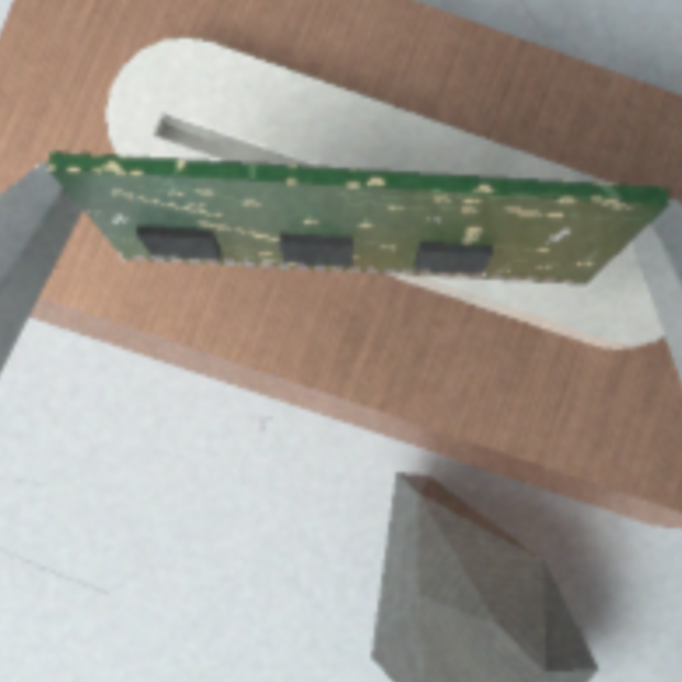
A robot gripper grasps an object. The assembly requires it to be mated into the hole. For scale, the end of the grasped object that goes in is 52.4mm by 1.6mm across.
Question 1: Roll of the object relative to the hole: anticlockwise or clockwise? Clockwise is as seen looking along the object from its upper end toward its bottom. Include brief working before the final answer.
Across its bottom, its midline runs from (131, 253) to (580, 278)
Matched to the hole, that would run from (144, 195) to (570, 336)
So it's rolled about 15° anticlockwise
Answer: Anticlockwise
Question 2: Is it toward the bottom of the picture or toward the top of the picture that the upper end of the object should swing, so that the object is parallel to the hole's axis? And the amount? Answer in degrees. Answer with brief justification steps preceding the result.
Bottom at (357, 266)
30 mm back along its center line: (360, 216)
If it were straight, that would be at (382, 221)
The difference has a component of 5.3 px toward the top of the picture
At about 10.36 px/mm, that's 5.3 / 10.36 = 0.5 mm
Its upper end leans asin(0.5 / 30) = 1° that way, so its bottom points toward the bottom of the picture
Answer: Down, 1°
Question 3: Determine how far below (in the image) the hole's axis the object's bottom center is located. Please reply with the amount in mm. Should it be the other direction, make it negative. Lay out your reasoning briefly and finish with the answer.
Bottom at (357, 266), hole at (365, 194)
Gap along the axis ≈ 14.6 mm
Pushed straight in, it lands at (347, 282)
Its miss has a component of 88.0 px toward the bottom of the picture
Scale that way ≈ 7.98 px/mm
Offset = 88.0 / 7.98 = 11.0 mm
Answer: 11.0
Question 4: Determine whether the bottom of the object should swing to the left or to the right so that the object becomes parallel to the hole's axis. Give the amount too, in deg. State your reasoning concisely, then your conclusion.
Bottom at (357, 266)
30 mm back along its center line: (360, 216)
If it were straight, that would be at (382, 221)
The difference has a component of 22.3 px to the left
At about 10.49 px/mm, that's 22.3 / 10.49 = 2.1 mm
Its upper end leans asin(2.1 / 30) = 4° that way, so its bottom points to the right
Answer: Left, 4°
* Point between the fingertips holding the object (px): (361, 202)
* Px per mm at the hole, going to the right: 8.0
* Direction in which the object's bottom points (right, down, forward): [-0.06, 0.19, 0.98]
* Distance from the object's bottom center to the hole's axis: 11.2 mm
